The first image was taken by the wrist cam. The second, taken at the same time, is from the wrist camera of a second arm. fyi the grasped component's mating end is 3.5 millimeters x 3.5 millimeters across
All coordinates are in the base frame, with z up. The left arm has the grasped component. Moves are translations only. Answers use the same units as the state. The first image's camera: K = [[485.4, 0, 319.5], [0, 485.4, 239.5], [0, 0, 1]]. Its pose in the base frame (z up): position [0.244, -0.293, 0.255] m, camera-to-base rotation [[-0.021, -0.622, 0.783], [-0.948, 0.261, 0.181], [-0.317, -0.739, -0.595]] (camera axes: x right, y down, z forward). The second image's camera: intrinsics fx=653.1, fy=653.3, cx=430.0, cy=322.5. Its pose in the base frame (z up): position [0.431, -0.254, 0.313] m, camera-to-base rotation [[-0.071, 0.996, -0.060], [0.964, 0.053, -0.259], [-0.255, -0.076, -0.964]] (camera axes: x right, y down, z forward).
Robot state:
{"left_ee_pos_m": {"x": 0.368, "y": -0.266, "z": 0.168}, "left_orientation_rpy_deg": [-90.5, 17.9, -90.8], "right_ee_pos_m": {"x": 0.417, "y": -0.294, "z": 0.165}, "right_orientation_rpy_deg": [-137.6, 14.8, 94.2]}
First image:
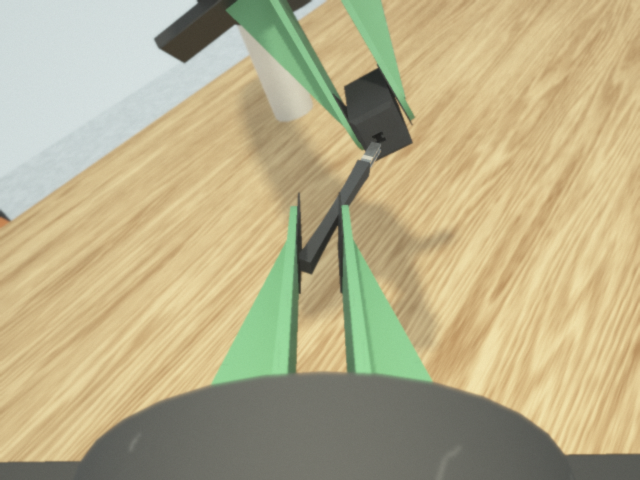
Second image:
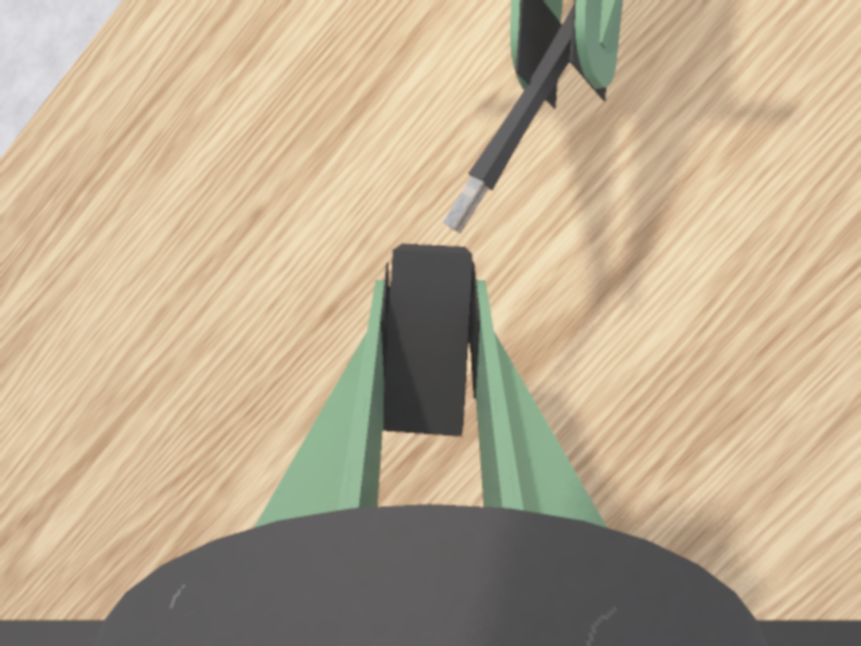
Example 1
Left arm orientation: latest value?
[-90.5, 17.9, -90.8]
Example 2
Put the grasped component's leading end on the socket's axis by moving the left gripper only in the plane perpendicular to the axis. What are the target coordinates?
{"x": 0.368, "y": -0.268, "z": 0.168}
